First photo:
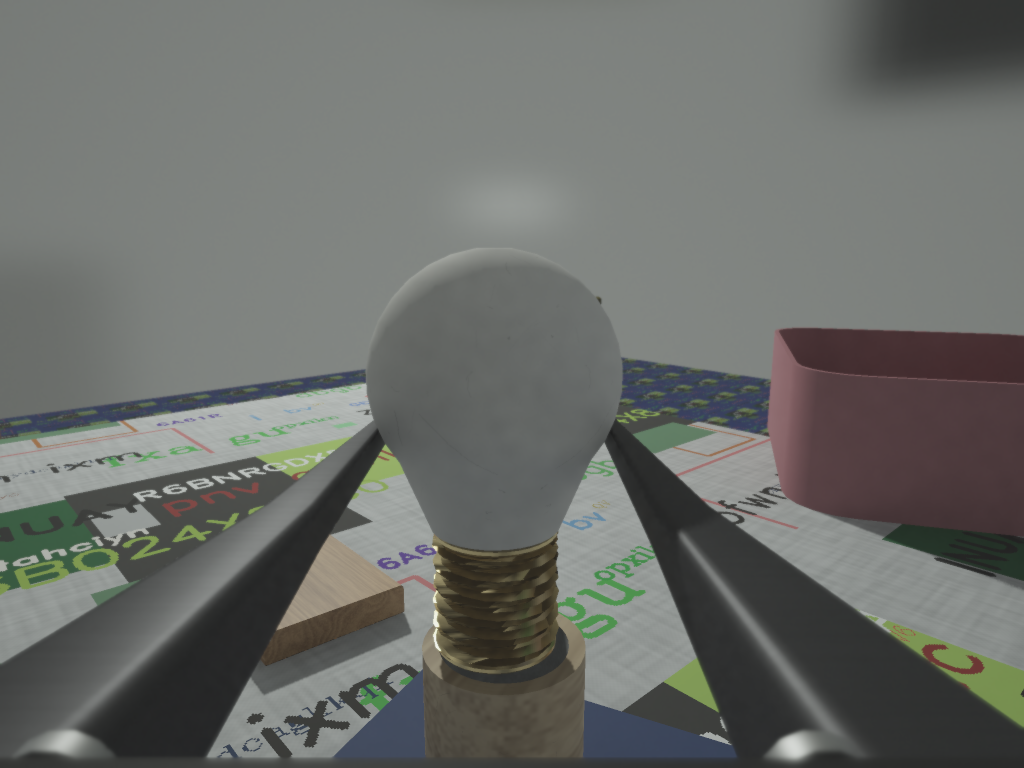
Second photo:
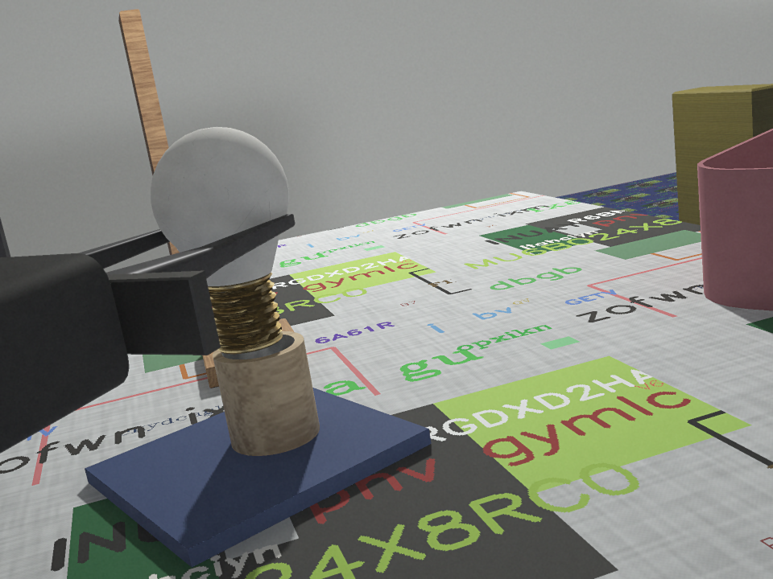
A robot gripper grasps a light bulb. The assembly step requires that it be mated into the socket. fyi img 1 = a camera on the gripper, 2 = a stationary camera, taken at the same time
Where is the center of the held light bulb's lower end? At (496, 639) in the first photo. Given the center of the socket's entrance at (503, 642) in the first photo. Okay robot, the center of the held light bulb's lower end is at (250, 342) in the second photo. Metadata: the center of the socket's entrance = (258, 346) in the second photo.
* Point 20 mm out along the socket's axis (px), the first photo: (503, 555)
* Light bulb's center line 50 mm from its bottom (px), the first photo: (494, 405)
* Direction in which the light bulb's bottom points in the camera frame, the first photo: [0.00, 0.98, 0.20]
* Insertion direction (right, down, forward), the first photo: [0.00, 0.98, 0.20]
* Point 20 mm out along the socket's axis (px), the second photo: (248, 295)
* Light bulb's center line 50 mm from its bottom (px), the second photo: (224, 211)
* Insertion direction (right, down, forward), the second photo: [0.15, 0.96, 0.25]
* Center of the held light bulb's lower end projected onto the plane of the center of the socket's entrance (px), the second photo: (251, 348)
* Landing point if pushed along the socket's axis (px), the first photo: (496, 649)

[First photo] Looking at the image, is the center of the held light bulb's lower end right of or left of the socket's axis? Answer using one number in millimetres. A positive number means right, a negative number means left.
-1.6

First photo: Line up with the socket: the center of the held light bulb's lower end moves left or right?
Right

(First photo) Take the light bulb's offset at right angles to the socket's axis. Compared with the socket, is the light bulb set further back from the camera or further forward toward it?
Further forward

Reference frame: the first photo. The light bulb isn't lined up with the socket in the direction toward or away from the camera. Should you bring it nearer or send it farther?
Farther
